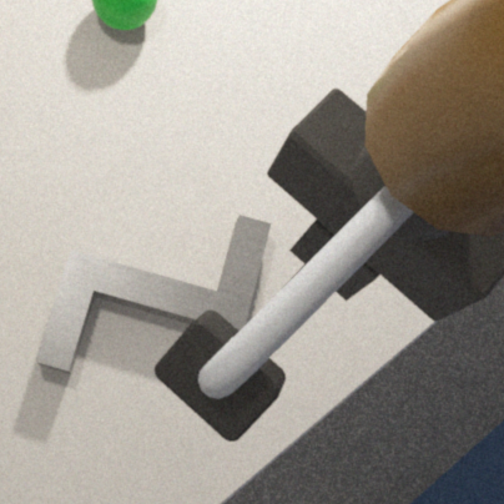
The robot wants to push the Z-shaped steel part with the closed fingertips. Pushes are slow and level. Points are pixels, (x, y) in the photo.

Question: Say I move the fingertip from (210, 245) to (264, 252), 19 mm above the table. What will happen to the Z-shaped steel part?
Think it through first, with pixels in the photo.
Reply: In the photo, it goes mostly right.
The center of mass is at (155, 294).
The push's line passes above the center of mass.
Pushing right, above the center of mass, turns it clockwise.
Answer: It slides, and turns clockwise by about 15° (seen from above).
